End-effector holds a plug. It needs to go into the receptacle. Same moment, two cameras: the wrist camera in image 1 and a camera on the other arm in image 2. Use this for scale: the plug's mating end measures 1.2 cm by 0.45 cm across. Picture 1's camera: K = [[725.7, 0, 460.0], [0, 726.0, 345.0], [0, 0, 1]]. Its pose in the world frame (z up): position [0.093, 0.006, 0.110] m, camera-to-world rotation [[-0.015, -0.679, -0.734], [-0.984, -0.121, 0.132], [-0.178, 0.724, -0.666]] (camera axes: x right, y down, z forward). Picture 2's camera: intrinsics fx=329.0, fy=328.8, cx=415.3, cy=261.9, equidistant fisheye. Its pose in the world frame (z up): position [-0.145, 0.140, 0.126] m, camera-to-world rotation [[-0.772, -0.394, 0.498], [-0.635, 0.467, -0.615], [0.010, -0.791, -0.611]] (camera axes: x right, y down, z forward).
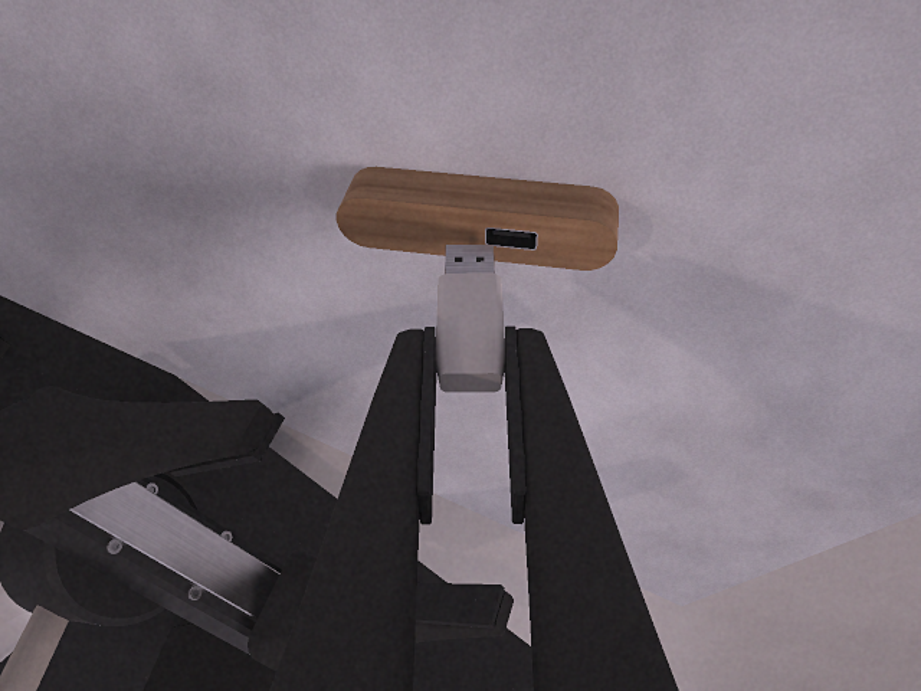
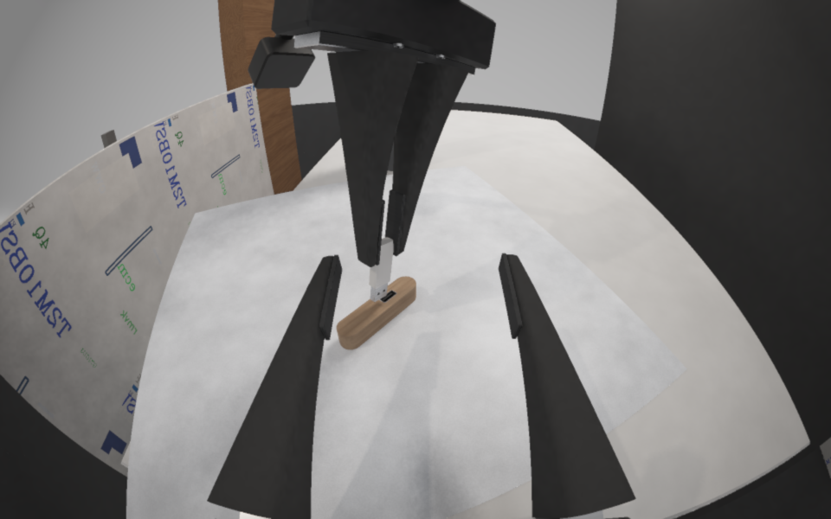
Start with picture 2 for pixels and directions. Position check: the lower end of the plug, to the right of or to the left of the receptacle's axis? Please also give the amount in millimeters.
Left, 7 mm

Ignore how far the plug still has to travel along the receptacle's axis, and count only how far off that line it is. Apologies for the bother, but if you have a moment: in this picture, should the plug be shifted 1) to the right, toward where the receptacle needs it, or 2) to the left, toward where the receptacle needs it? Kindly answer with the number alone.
1
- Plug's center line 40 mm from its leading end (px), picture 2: (382, 245)
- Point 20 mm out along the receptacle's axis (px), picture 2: (386, 274)
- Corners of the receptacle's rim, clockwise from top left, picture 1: (486, 228), (536, 233), (535, 249), (486, 244)
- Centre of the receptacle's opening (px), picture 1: (511, 238)
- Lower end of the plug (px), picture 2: (378, 297)
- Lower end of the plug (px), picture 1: (469, 251)
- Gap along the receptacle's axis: 6 mm
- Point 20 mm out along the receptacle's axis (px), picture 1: (500, 291)
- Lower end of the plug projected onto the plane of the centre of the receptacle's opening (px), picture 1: (473, 235)
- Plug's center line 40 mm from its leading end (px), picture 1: (470, 373)
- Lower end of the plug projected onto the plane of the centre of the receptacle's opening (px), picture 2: (379, 303)

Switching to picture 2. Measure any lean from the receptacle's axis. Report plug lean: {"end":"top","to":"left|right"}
{"end":"top","to":"right"}

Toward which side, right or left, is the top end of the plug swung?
right

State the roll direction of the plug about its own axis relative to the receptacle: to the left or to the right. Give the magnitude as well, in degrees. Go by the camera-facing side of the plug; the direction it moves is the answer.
0°

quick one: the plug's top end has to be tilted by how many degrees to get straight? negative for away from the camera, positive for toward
+7°
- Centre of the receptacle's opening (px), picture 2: (388, 296)

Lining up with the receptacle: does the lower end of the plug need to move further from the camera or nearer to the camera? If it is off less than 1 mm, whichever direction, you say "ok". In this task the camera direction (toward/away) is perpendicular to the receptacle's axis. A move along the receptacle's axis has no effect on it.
Further

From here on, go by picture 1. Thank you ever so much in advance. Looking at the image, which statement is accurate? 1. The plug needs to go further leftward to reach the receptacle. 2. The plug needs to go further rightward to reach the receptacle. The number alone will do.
2

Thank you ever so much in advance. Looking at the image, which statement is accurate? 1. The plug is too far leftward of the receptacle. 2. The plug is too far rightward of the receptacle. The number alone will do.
1
